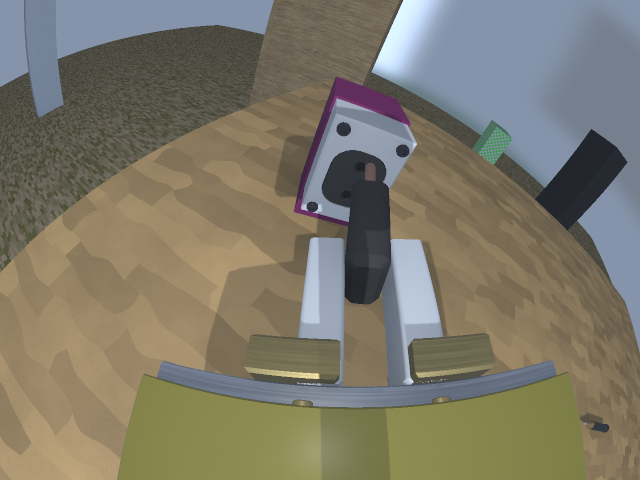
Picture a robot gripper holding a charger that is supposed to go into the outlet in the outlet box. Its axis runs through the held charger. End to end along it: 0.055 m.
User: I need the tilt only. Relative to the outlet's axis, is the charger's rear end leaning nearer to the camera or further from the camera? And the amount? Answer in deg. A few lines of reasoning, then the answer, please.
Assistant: If it were straight, the charger would be seen about 36° from end-on
It's seen about 41° from end-on
Its rear end leans 41 - 36 = 5° further from the camera, so its tip points nearer to the camera
So: Further, 5°
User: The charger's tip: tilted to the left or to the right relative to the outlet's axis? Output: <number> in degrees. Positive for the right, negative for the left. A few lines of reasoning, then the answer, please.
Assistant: Tip at (368, 181)
50 mm back along its center line: (364, 276)
If it were straight, that would be at (378, 270)
The difference has a component of 13.8 px to the left
At about 2.87 px/mm, that's 13.8 / 2.87 = 4.8 mm
Its rear end leans asin(4.8 / 50) = 6° that way, so its tip points to the right
So: 6
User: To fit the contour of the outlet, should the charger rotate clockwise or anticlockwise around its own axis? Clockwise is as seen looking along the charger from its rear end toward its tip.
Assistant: Clockwise
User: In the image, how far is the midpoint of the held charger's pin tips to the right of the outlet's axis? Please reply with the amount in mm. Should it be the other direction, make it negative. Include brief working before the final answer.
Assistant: Tip at (368, 181), outlet at (353, 181)
Gap along the axis ≈ 8.6 mm
Pushed straight in, it lands at (367, 171)
Its miss has a component of 14.9 px to the right
Scale that way ≈ 1.98 px/mm
Offset = 14.9 / 1.98 = 7.5 mm
So: 7.5
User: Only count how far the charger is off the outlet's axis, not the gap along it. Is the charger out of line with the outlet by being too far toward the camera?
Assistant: Yes
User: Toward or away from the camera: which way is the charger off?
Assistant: Toward the camera
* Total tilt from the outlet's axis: 7°
